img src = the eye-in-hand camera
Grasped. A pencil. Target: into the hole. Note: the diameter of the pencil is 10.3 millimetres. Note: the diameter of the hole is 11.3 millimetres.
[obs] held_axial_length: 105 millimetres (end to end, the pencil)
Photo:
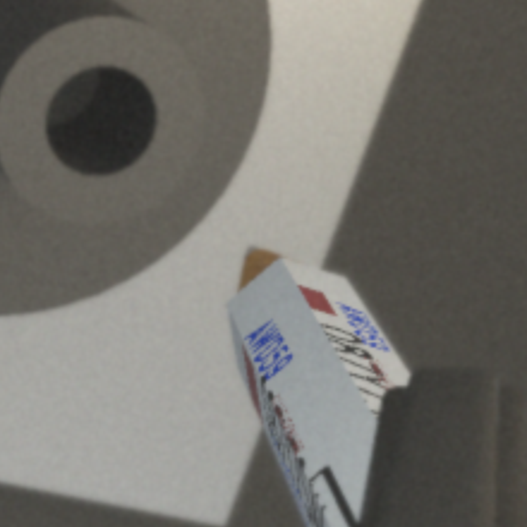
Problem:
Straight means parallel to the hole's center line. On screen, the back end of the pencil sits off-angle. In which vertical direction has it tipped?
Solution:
Up
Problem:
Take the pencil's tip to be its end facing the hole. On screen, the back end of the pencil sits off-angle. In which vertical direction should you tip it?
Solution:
Down
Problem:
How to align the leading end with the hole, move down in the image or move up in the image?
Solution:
up
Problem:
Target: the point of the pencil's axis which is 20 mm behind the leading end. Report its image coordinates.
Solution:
(292, 324)
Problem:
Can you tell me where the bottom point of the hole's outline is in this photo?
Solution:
(104, 175)
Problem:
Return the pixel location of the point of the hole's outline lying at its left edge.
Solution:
(45, 128)
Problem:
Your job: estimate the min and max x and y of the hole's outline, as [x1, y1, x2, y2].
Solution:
[45, 66, 157, 175]
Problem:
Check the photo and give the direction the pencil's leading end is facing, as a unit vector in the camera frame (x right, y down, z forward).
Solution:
[-0.27, -0.19, 0.94]
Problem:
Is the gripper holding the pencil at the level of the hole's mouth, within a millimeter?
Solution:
no
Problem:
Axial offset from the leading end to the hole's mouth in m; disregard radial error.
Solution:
0.0416 m
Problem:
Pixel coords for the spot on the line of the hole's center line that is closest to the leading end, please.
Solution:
(239, 239)
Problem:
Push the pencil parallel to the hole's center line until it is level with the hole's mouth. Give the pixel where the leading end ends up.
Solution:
(113, 131)
